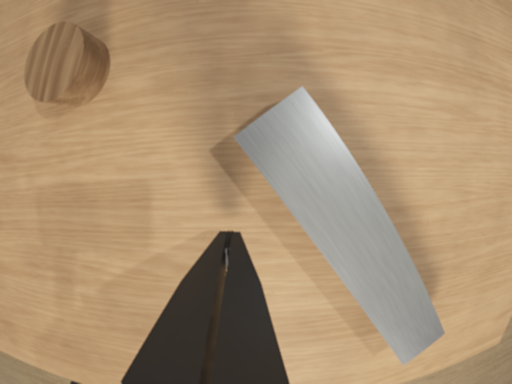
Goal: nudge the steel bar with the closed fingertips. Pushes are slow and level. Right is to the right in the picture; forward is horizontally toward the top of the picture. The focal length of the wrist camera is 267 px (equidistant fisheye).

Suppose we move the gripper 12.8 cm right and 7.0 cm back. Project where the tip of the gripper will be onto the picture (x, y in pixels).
(407, 318)

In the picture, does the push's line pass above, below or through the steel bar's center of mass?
Below it

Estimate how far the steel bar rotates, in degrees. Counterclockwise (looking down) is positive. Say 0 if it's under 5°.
13
